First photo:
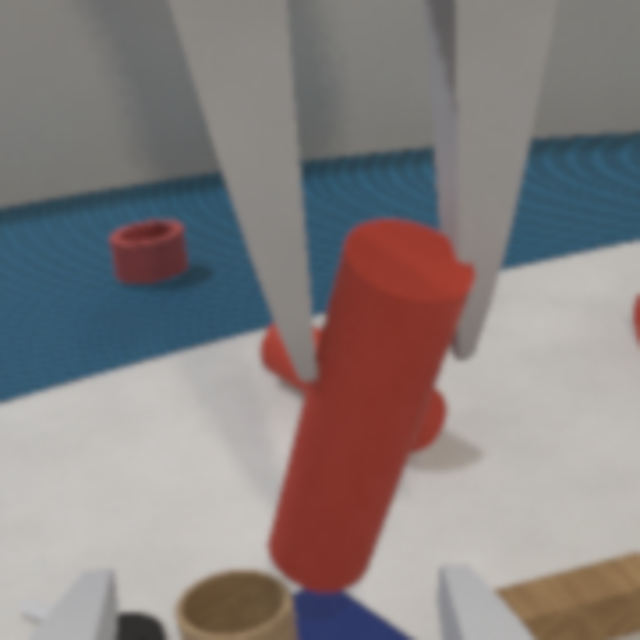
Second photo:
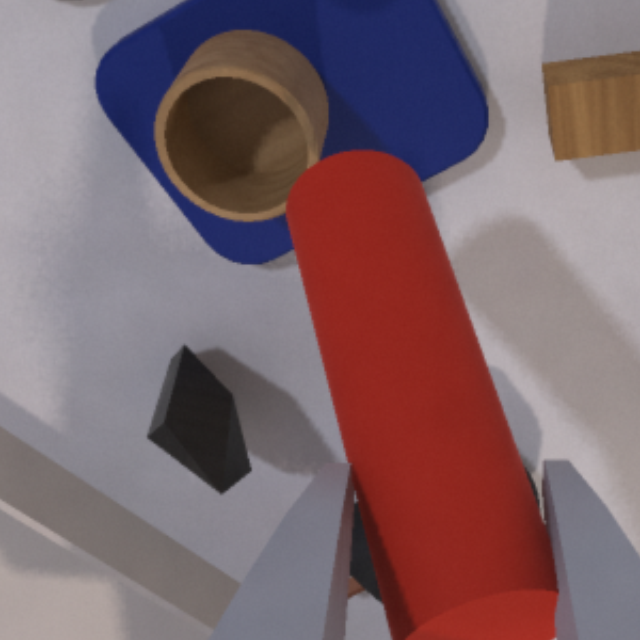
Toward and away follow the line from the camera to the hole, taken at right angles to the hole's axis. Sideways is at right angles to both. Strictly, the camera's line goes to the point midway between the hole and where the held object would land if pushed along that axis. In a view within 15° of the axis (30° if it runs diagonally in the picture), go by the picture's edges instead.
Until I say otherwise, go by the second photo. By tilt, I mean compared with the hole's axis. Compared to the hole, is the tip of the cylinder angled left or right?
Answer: Left.
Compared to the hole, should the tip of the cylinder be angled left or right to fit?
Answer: Right.
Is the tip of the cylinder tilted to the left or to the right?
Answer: The tip is tilted to the left.
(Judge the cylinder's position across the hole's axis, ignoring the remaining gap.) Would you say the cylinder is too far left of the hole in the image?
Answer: No
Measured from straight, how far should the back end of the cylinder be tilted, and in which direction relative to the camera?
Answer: 12.8°, toward the camera
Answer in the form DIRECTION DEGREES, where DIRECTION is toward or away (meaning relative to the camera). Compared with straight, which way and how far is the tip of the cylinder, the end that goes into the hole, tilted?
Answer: toward 12.8
